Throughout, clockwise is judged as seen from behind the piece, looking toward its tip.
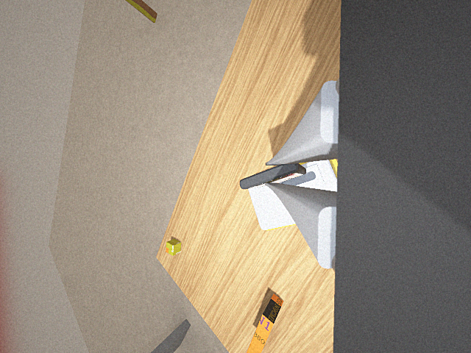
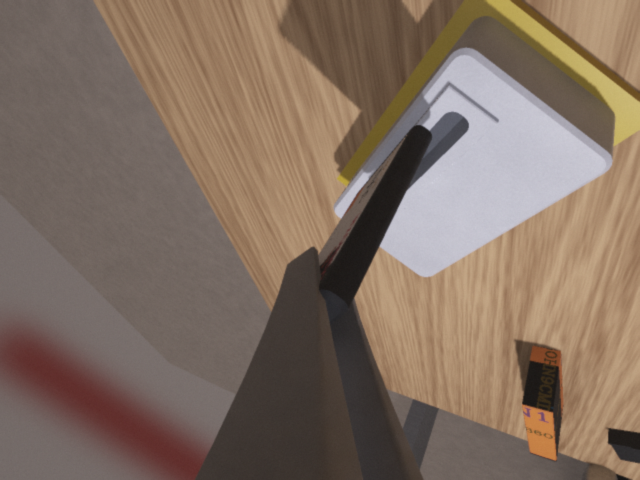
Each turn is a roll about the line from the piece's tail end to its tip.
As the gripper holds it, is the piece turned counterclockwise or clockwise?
Counterclockwise
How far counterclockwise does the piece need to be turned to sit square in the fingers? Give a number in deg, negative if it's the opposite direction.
-21
